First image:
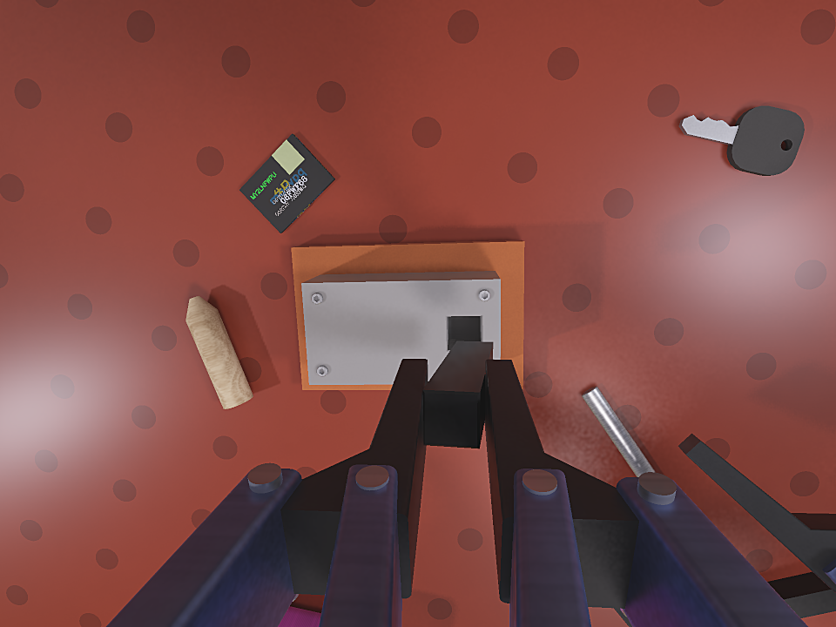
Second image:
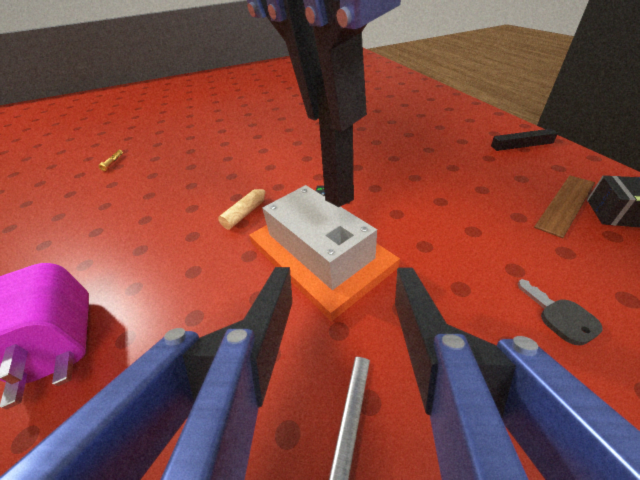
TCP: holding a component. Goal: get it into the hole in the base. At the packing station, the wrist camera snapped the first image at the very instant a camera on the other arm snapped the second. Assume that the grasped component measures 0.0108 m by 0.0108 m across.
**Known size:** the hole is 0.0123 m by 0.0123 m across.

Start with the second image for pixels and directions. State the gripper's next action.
Tilt the component's tail end 8 degrees toward the camera, pivoting on its leading end. Move the component 0.8 mm left and 3.1 mm away from the camera. Then push it straight in.
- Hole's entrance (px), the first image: [464, 333]
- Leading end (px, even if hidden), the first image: [474, 358]
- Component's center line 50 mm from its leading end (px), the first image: [456, 405]
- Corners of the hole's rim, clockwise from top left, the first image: [446, 316], [481, 316], [482, 350], [447, 350]
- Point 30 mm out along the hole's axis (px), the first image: [465, 357]
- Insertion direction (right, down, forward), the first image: [0.08, -0.20, 0.98]
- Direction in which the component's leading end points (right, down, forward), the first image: [0.19, -0.11, 0.98]
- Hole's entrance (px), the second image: [339, 234]
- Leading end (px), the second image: [339, 200]
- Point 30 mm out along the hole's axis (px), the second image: [337, 193]
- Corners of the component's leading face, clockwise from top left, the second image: [326, 201], [340, 194], [352, 200], [338, 207]
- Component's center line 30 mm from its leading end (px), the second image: [336, 144]
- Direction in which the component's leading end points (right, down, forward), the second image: [0.08, 0.81, 0.58]
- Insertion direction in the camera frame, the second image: [0.08, 0.72, 0.68]
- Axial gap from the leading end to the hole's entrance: 27.1 mm
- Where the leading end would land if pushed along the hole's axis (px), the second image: [341, 238]
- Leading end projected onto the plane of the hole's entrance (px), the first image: [472, 337]
